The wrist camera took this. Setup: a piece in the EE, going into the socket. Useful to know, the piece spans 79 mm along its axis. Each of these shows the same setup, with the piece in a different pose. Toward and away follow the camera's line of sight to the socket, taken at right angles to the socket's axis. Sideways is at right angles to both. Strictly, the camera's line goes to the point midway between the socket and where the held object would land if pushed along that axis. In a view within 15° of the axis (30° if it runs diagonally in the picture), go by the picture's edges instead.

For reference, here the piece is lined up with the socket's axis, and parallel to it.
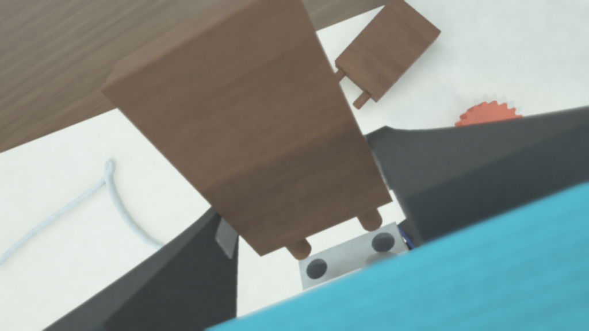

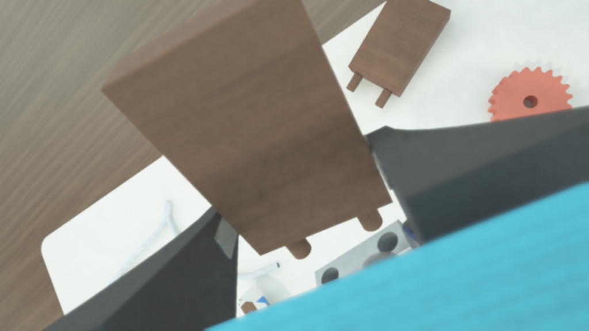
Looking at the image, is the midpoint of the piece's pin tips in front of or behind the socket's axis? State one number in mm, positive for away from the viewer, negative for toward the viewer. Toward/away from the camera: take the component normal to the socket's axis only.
-1
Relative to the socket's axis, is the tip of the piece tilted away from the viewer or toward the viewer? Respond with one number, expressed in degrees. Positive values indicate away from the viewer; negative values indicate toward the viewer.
10.8
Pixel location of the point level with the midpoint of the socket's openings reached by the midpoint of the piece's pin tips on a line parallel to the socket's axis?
(362, 257)
